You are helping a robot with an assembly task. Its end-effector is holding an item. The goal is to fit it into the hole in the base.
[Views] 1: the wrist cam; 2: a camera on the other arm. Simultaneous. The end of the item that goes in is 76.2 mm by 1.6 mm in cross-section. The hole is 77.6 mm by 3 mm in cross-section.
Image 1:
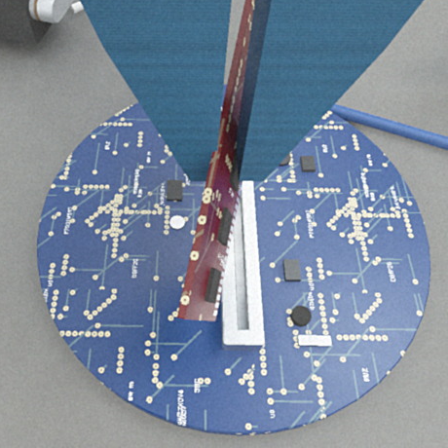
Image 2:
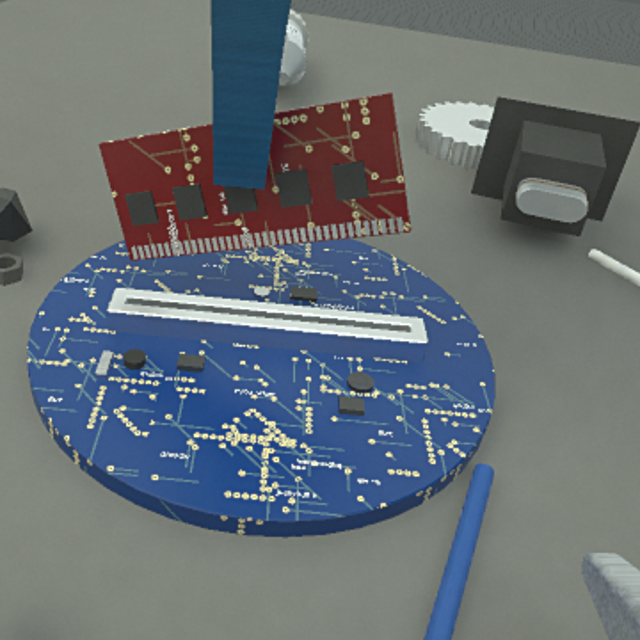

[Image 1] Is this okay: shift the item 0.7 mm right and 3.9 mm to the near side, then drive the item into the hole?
Not yet. That move goes the wrong way. Tilt the item's upper end 10° right and 19° to the far side, pivoting on its leading end. Twist it 14° counterclockwise, as seen from its upper end. Shift the item 0.7 mm right and 3.9 mm to the far side. Then guide it straight in.

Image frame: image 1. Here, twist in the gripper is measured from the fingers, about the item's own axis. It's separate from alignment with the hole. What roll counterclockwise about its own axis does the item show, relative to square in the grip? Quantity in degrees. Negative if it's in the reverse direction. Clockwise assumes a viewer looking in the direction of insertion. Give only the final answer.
-12
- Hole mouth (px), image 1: [238, 207]
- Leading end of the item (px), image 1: [240, 180]
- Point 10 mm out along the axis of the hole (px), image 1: [241, 189]
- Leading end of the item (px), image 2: [261, 246]
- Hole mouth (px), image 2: [268, 313]
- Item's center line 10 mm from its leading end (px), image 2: [253, 209]
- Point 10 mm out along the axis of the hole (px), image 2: [271, 283]
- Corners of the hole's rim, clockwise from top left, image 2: [127, 296], [409, 324], [411, 331], [125, 302]
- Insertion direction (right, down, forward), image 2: [-0.08, 0.83, 0.56]
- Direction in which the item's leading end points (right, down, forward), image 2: [0.20, 0.92, 0.32]
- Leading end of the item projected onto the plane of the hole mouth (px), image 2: [254, 309]
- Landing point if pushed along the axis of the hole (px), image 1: [233, 217]
